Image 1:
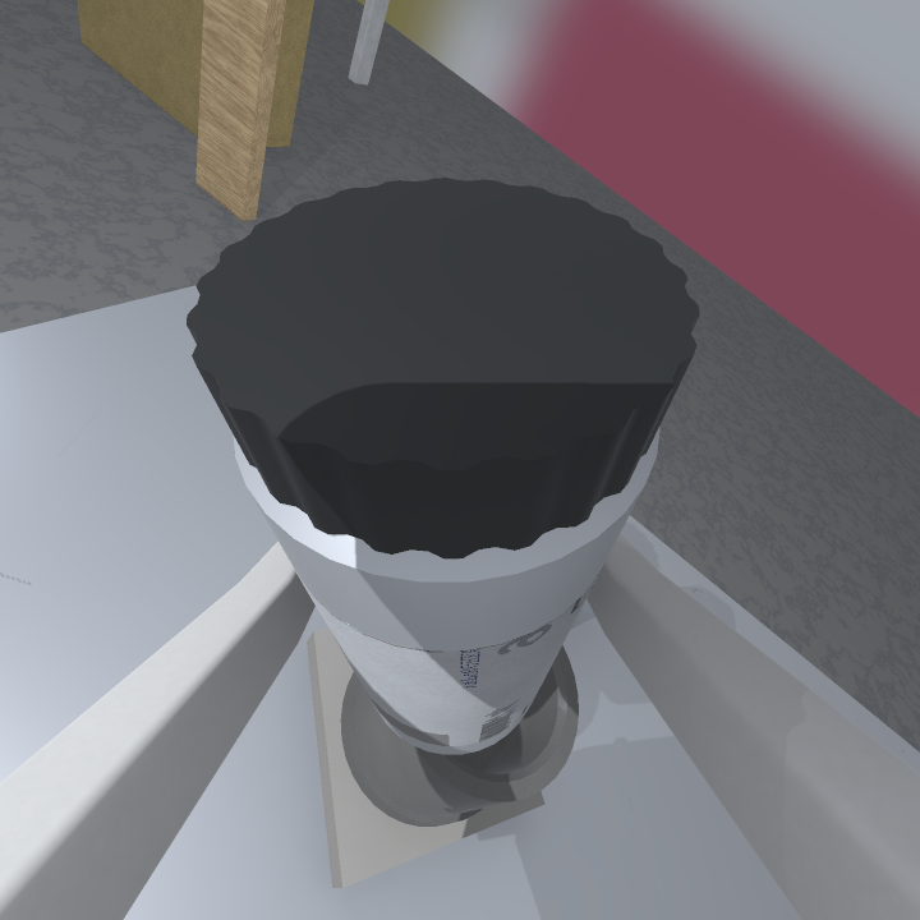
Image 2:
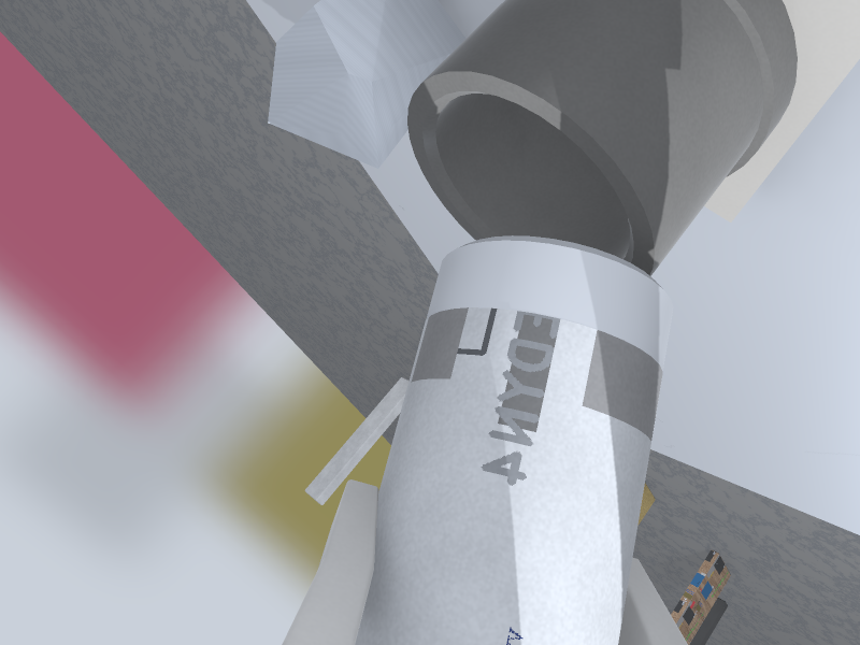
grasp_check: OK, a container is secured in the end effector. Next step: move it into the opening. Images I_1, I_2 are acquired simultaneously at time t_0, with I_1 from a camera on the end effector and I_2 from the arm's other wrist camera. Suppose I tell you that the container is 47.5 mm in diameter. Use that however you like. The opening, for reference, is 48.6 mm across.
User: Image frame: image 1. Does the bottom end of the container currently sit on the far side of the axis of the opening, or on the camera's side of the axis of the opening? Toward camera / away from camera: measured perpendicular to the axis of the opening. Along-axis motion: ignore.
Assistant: Camera's side

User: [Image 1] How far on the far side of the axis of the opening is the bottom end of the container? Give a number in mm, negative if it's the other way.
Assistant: -13.3

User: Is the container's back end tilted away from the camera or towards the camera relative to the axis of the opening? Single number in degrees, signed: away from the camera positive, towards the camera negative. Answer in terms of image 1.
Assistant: -22

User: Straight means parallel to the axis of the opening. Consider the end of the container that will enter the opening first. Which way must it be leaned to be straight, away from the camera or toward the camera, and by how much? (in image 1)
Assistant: Toward the camera, 22°

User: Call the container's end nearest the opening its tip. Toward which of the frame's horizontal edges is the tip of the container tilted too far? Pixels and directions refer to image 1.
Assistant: Toward the bottom edge

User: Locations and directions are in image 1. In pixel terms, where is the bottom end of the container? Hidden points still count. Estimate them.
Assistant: (453, 655)

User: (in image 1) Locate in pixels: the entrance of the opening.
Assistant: (492, 676)

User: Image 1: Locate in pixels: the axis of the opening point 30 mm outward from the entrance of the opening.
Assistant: (546, 642)

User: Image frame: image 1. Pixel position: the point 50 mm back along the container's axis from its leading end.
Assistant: (451, 576)

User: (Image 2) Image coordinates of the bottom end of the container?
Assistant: (554, 285)

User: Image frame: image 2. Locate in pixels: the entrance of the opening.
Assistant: (521, 198)

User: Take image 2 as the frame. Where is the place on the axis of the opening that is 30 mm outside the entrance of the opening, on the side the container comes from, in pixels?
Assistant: (430, 301)

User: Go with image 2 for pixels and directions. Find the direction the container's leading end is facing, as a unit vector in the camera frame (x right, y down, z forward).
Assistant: [0.25, -0.93, 0.28]

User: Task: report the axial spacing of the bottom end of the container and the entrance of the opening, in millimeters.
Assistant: 9.2 mm

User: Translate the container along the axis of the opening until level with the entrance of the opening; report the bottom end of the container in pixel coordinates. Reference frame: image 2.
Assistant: (579, 254)

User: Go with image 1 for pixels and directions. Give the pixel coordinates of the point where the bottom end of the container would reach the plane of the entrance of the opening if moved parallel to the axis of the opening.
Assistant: (439, 666)
